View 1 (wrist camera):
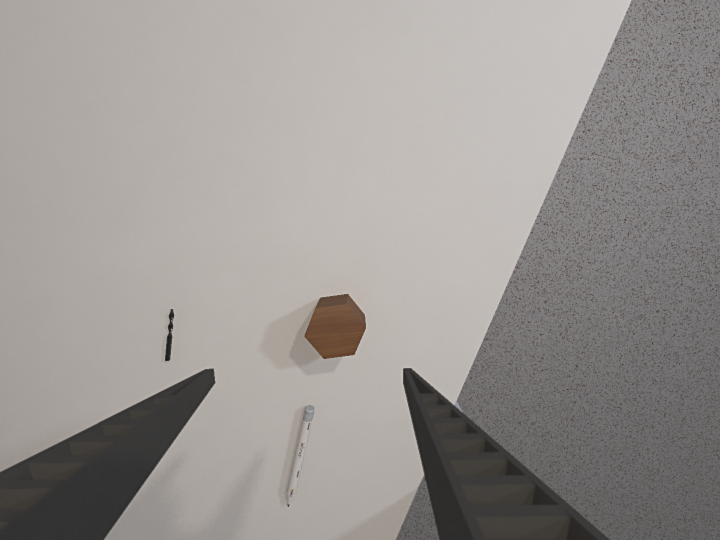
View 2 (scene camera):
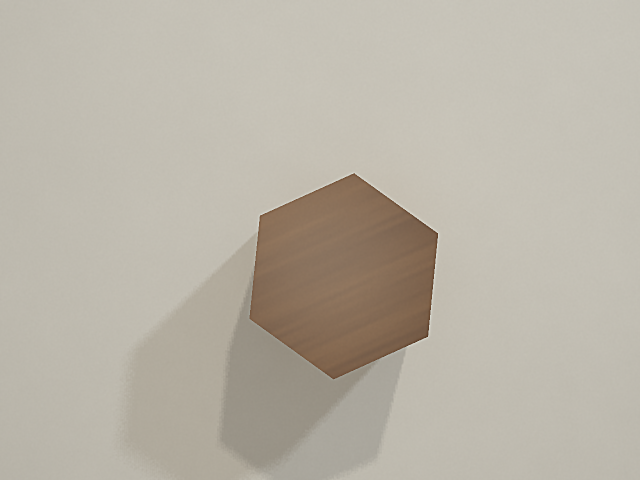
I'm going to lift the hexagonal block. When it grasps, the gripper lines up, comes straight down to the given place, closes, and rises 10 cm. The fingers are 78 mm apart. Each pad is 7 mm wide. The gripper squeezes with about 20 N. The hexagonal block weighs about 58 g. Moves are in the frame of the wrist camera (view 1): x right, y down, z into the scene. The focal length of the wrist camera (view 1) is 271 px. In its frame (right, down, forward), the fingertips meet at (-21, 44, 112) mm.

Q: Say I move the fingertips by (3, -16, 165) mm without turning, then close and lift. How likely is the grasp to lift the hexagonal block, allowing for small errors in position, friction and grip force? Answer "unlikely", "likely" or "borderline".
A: unlikely

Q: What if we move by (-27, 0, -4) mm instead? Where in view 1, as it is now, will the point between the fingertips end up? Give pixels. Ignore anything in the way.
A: (239, 379)

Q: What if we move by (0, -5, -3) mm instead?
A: (308, 366)
